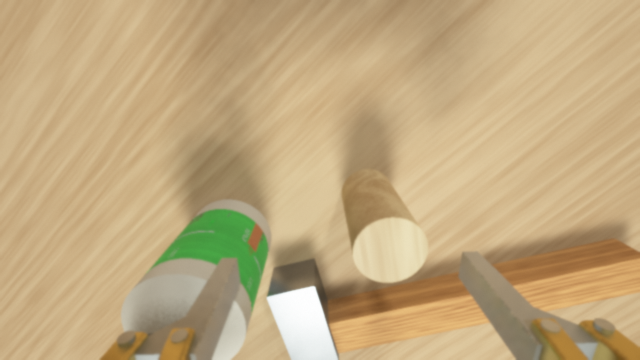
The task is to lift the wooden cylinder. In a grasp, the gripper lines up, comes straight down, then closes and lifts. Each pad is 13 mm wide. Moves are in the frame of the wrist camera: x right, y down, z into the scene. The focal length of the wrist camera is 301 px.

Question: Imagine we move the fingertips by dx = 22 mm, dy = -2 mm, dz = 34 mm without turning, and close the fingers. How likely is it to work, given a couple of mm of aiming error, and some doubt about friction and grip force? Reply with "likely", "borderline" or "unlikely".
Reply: borderline

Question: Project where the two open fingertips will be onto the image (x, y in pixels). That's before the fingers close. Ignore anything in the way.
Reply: (296, 248) and (471, 243)

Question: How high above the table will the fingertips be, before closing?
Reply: 46 mm

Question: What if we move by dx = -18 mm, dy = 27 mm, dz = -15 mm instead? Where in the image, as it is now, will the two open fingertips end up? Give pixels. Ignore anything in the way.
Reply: (178, 356) and (430, 349)

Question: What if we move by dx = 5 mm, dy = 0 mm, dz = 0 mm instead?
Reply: (249, 270) and (470, 264)
